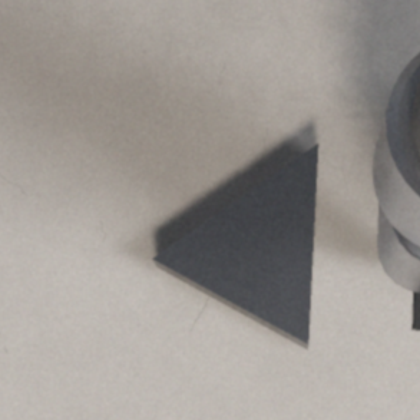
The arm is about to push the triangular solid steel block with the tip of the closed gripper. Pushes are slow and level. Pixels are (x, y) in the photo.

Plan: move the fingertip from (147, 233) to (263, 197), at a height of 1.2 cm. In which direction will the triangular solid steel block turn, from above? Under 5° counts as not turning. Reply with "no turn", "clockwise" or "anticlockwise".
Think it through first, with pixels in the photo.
In the photo, it goes mostly right.
The center of mass is at (260, 252).
The push's line passes above the center of mass.
Pushing right, above the center of mass, turns it clockwise.
Answer: clockwise
